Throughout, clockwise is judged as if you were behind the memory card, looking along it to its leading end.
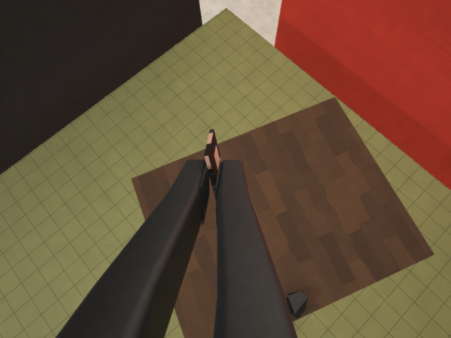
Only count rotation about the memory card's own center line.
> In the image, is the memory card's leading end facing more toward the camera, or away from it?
away
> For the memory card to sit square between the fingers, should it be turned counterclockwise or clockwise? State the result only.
clockwise
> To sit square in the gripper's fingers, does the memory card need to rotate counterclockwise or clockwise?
clockwise
